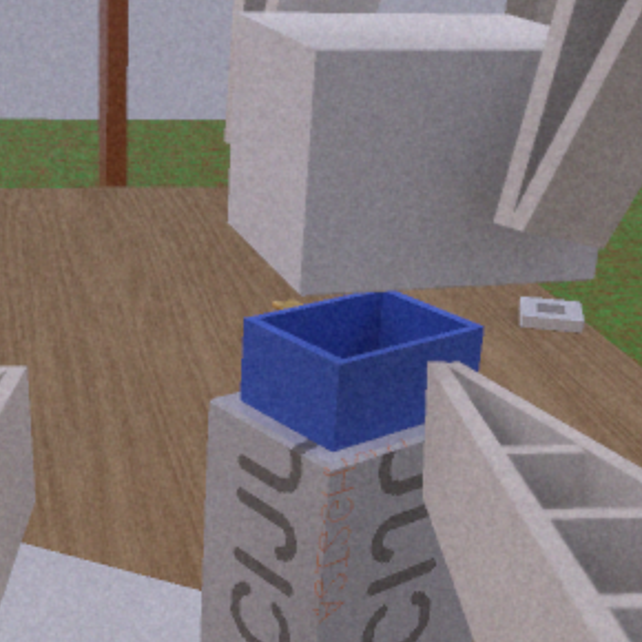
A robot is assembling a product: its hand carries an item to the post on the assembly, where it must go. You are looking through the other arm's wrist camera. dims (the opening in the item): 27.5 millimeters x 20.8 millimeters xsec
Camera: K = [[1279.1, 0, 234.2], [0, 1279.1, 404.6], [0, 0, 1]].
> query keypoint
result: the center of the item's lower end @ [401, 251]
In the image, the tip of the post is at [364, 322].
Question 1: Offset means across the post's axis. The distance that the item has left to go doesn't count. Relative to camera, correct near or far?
Far
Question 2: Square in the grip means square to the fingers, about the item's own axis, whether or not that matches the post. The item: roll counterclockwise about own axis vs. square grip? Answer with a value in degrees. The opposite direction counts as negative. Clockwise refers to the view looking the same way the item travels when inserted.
-26
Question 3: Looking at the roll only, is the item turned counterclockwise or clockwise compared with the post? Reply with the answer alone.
Clockwise
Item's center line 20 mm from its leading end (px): [420, 63]
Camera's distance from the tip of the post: 17.2 cm
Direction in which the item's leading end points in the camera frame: [-0.04, 0.91, 0.40]
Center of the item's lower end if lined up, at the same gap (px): [376, 190]
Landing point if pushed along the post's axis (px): [386, 403]
